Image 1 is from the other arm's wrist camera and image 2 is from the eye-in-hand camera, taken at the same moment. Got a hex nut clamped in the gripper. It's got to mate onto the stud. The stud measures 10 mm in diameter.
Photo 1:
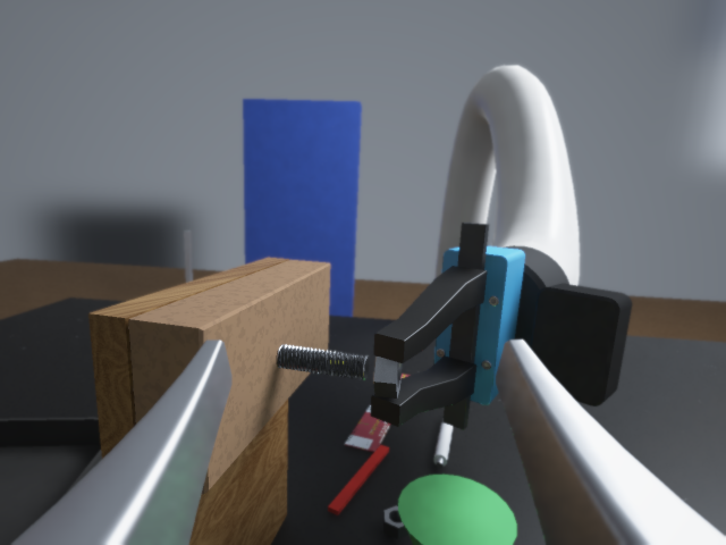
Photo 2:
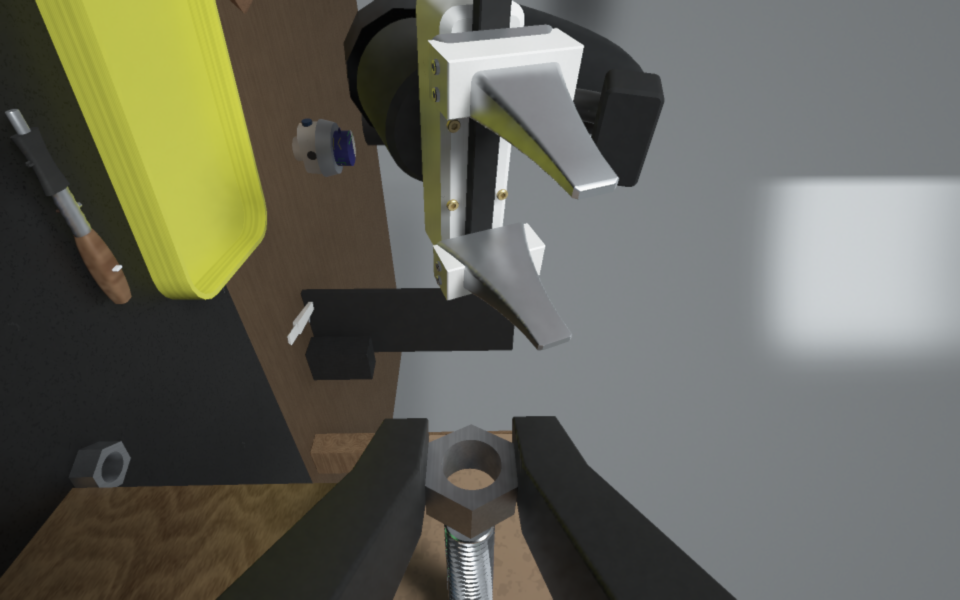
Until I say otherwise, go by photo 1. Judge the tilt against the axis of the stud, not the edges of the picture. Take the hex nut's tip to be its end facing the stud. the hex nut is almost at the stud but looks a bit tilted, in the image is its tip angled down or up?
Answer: its tip is angled down.
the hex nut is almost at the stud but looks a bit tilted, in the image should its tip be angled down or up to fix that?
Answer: its tip should be angled up.
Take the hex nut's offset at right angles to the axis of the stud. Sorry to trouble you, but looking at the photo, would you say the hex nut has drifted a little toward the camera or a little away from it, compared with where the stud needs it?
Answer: toward
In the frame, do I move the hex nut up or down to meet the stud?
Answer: up
